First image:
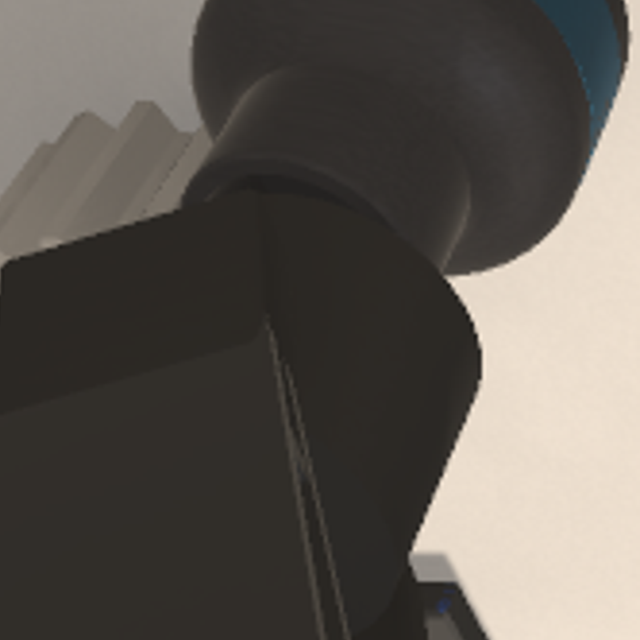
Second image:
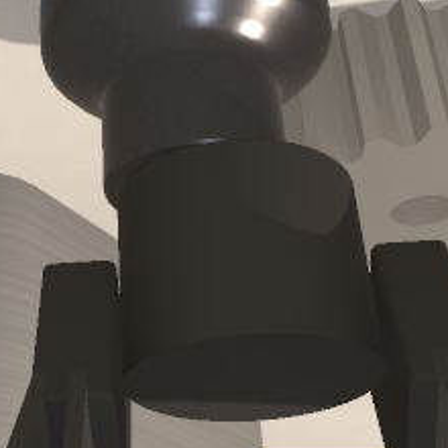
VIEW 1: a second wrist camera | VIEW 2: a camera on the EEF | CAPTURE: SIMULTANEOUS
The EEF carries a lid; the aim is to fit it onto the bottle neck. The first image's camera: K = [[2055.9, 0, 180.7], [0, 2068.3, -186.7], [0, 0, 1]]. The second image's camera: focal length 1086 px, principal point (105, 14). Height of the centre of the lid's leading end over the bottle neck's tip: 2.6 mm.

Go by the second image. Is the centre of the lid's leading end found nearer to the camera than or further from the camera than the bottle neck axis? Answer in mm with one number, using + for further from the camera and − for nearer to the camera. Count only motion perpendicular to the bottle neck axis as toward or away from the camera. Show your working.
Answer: The second image: leading end at (234, 197), bottle neck at (197, 189)
The first image: leading end at (326, 320), bottle neck at (297, 260)
Let g be the gap along the axis, d the offset away from the second image's camera, and s the offset to the right in the second image
s ≈ 4.1 mm
In the second image it looks 1.2 mm out along the axis: 0.88 g + 0.47 d - 0.01 s = 1.2
In the first image it looks 4.4 mm across the axis (right is positive): -0.74 d + 0.67 s = 4.4
Solving: g = 2.6 mm, d = -2.2 mm
Final answer: -2.2
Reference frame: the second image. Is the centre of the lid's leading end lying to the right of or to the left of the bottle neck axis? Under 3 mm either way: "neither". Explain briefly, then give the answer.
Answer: Leading end at (234, 197), bottle neck at (197, 189)
Gap along the axis ≈ 2.6 mm
Pushed straight on, it lands at (232, 177)
Its miss has a component of 35.6 px to the right
Scale that way ≈ 8.68 px/mm
Offset = 35.6 / 8.68 = 4.1 mm
Final answer: right
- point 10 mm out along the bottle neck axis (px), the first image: (250, 345)
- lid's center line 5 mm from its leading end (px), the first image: (304, 364)
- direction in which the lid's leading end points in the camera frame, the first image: [0.41, -0.50, 0.76]
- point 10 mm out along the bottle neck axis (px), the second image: (204, 270)
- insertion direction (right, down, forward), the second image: [-0.02, -0.80, 0.60]
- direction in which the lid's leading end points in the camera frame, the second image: [-0.02, -0.80, 0.60]
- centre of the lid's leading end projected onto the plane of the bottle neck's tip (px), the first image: (337, 299)
